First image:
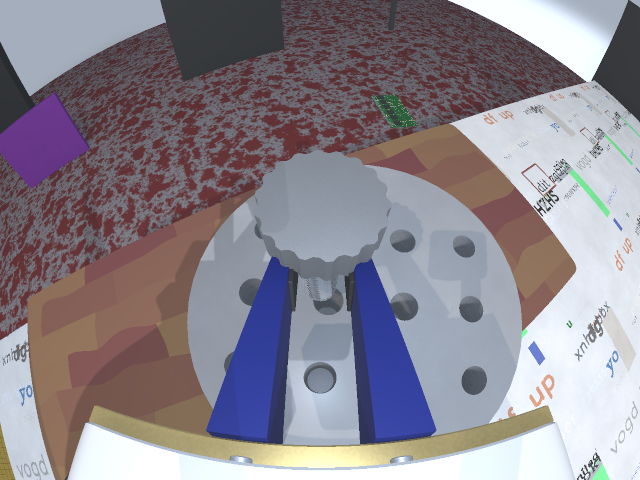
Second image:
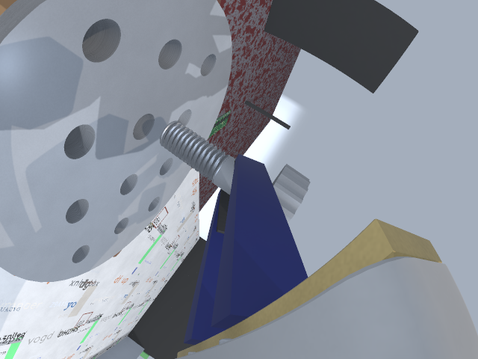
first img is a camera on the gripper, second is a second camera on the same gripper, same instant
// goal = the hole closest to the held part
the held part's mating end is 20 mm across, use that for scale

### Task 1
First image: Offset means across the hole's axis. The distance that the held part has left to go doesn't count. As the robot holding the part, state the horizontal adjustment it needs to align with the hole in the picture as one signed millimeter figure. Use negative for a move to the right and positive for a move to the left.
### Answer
-5.8 mm

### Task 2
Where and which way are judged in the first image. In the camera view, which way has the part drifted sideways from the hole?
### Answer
To the left

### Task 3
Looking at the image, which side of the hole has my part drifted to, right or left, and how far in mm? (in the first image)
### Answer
Left, 5.8 mm

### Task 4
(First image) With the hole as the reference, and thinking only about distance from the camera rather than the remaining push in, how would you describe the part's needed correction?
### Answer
Closer to the camera

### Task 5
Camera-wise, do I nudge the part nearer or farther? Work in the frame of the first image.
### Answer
nearer

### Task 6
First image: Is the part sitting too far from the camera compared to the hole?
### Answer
Yes
